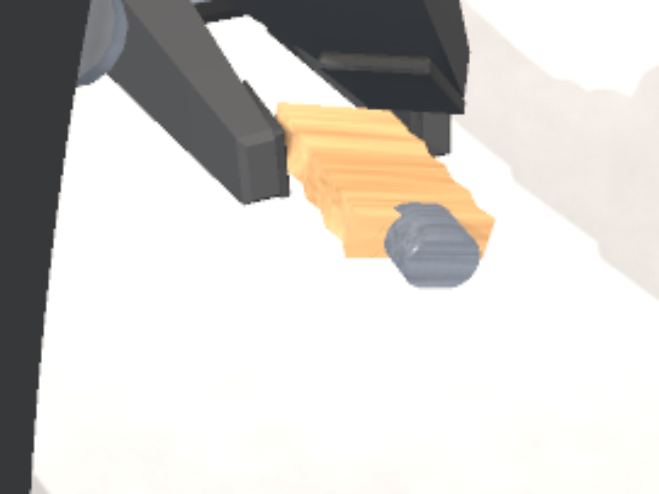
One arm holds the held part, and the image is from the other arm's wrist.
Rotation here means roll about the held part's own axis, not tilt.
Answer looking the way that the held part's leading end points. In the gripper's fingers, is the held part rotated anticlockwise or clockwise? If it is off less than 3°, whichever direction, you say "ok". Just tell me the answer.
anticlockwise
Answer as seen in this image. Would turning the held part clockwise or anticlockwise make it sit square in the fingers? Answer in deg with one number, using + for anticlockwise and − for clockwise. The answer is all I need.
+17
